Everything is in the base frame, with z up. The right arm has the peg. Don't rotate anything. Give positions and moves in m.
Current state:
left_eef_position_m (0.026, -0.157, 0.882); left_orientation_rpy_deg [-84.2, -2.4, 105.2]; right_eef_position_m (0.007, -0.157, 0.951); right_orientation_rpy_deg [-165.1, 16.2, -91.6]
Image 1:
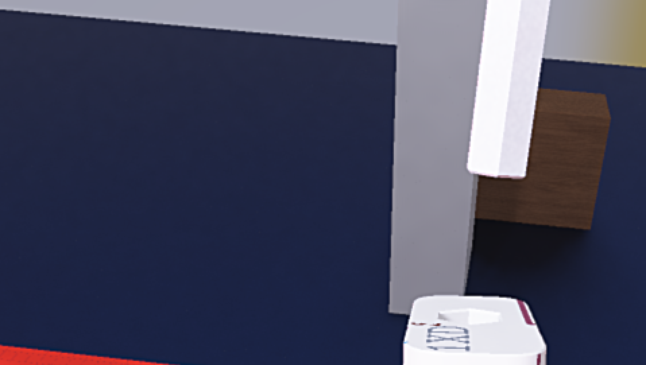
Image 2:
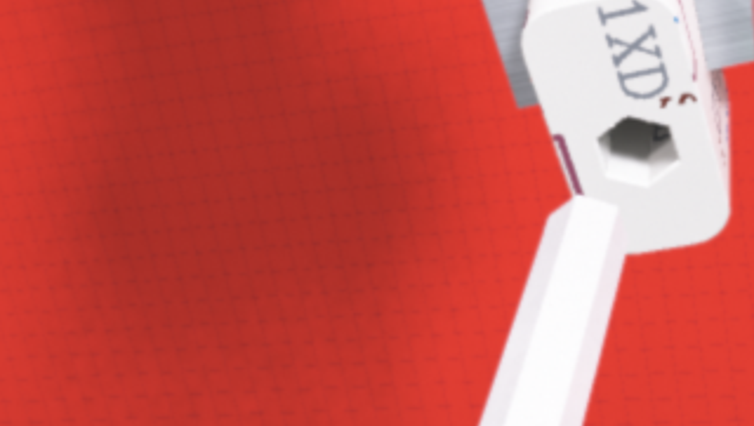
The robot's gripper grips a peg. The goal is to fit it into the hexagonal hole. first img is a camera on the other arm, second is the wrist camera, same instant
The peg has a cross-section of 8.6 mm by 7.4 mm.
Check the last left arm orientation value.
[-84.2, -2.4, 105.2]

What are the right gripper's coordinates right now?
(0.007, -0.157, 0.951)

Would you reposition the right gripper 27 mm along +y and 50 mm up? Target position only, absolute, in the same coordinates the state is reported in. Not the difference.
(0.007, -0.130, 1.001)
